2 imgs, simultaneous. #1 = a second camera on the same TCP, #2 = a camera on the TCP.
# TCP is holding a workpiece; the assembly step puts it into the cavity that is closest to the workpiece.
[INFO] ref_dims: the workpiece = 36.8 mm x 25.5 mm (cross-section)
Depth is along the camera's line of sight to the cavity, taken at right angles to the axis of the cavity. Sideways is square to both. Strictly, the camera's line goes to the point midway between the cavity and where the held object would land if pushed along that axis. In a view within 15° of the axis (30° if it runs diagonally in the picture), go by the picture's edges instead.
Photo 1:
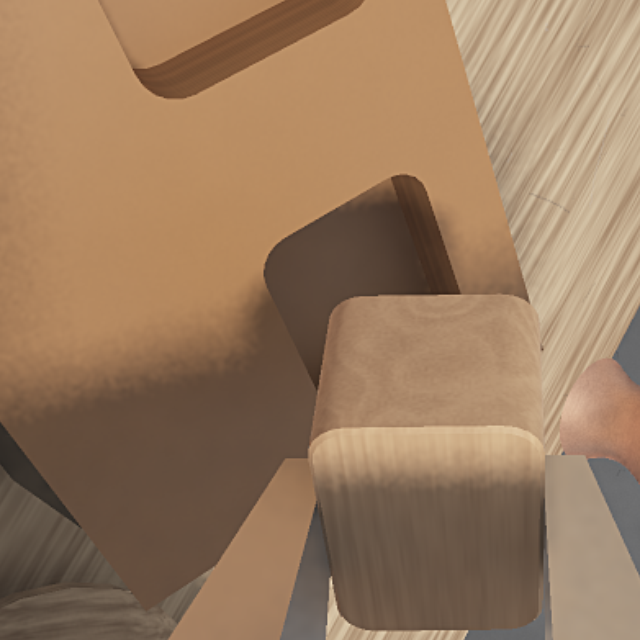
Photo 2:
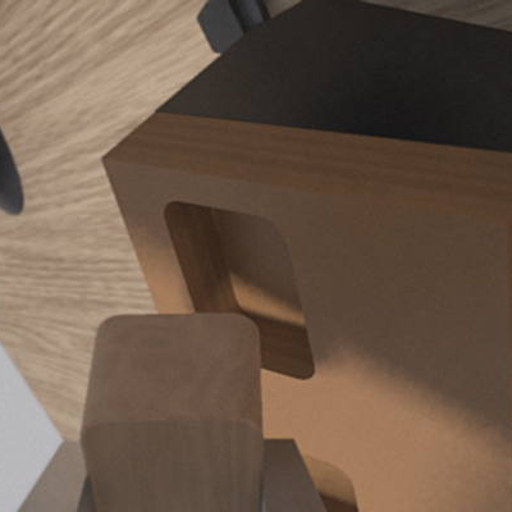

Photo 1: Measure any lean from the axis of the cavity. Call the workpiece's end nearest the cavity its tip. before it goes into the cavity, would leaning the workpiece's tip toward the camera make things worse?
no
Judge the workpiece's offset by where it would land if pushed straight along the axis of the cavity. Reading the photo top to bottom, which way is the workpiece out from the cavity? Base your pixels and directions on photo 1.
Toward the bottom
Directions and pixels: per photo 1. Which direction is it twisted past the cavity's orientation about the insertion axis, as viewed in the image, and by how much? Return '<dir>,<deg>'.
clockwise,12
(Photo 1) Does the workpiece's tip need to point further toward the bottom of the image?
Yes
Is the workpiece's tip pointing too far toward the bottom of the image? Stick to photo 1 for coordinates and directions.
No
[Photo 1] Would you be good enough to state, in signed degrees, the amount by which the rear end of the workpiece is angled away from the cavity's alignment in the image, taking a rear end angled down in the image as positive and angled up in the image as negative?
+32°
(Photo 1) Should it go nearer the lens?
No
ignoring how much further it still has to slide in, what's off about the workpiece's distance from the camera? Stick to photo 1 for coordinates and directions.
it's too close
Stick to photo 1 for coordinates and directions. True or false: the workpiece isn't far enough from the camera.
True
